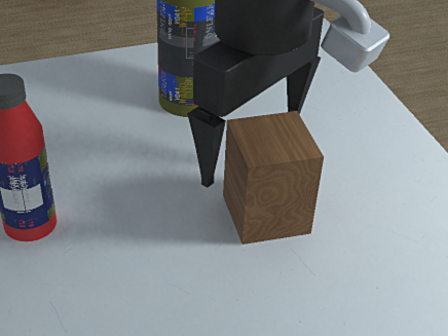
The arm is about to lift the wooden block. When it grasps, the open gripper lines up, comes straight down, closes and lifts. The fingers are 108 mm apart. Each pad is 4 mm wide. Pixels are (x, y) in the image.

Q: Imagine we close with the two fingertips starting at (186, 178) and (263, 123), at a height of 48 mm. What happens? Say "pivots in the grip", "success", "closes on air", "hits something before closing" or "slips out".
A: slips out
